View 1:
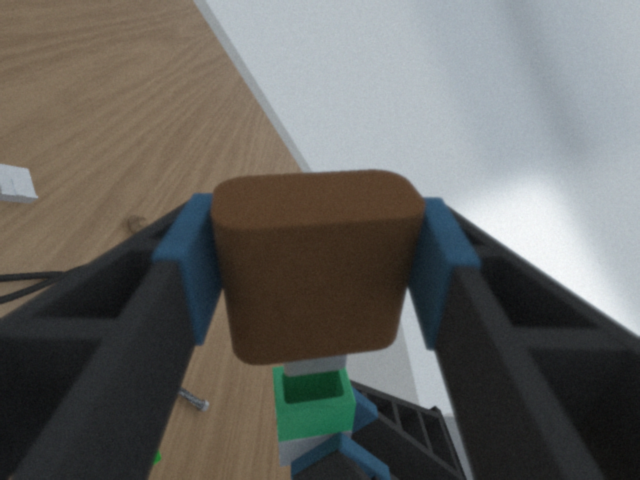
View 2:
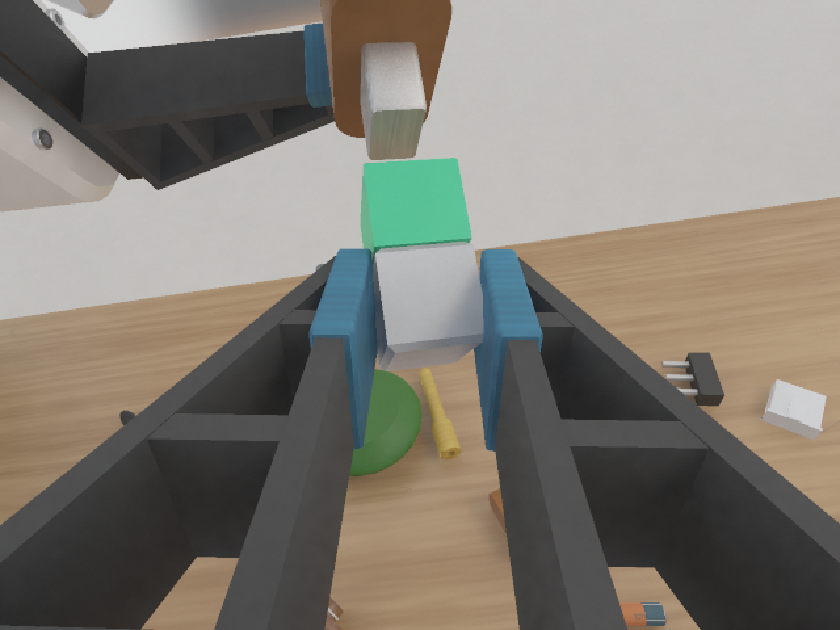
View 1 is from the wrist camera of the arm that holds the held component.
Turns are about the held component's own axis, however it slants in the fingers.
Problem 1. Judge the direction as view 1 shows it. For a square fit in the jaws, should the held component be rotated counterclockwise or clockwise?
clockwise
